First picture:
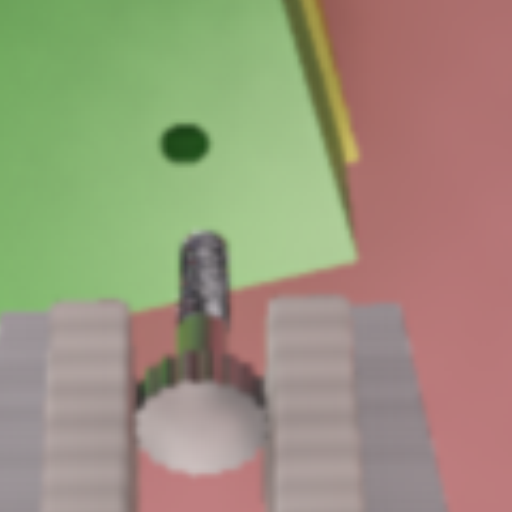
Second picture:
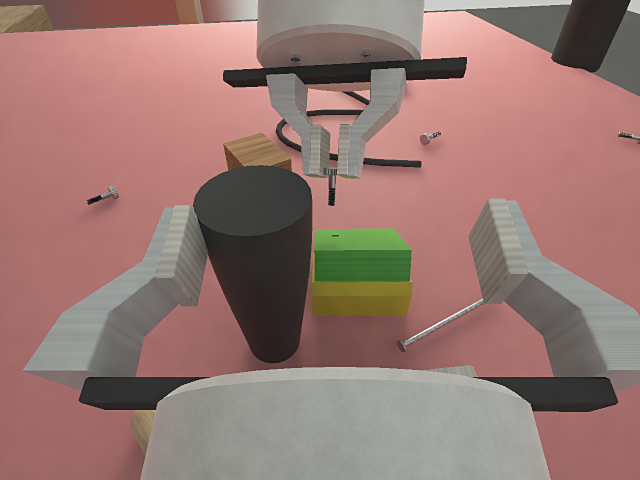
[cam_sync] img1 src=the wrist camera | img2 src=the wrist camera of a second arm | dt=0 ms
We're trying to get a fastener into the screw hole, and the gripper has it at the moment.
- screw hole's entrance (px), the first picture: (184, 144)
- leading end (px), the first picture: (204, 248)
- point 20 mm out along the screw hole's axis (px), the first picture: (186, 297)
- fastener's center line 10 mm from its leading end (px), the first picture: (203, 334)
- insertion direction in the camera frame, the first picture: [0.02, -0.74, 0.68]
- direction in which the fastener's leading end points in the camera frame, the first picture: [0.04, -0.73, 0.68]
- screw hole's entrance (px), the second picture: (335, 235)
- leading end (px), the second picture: (331, 205)
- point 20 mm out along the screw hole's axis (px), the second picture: (335, 200)
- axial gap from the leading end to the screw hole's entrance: 0.0176 m
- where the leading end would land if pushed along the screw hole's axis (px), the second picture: (331, 236)
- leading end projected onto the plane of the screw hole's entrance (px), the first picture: (202, 114)
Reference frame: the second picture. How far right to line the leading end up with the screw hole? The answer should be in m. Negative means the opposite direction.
0.0022
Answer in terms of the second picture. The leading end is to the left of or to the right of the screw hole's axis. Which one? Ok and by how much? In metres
0.0022 m left
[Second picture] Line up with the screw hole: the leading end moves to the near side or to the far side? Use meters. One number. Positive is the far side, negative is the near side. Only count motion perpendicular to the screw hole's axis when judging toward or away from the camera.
0.0026
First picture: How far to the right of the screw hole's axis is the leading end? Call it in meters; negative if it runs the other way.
0.0015
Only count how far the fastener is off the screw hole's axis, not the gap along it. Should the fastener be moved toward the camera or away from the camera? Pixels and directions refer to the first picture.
away from the camera
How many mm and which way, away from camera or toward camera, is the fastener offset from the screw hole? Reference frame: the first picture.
3.0 mm toward the camera.
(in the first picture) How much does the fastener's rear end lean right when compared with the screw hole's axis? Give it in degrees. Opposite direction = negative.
-1.4
